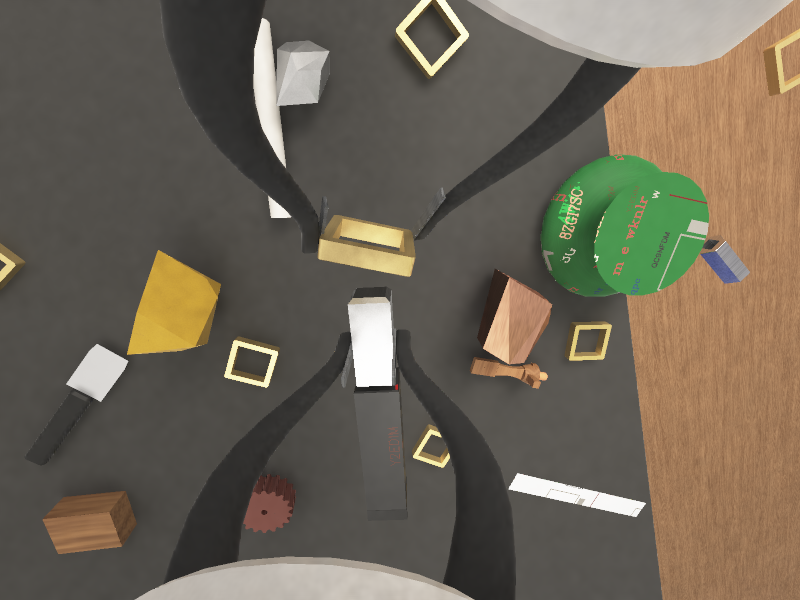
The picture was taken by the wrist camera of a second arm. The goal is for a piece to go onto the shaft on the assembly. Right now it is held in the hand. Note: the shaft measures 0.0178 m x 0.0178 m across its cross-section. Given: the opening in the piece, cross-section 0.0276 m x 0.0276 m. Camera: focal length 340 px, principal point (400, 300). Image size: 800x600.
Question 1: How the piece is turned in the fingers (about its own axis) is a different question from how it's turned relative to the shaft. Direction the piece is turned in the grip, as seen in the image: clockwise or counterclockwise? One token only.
clockwise

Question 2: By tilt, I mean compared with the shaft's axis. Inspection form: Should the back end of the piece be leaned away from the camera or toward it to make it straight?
The back end should be leaned 9° away from the camera.

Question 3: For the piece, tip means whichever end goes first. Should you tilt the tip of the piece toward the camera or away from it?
toward

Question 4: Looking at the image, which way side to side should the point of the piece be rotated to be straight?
Right

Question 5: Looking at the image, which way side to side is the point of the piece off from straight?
Left

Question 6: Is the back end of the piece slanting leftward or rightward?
It slants rightward.
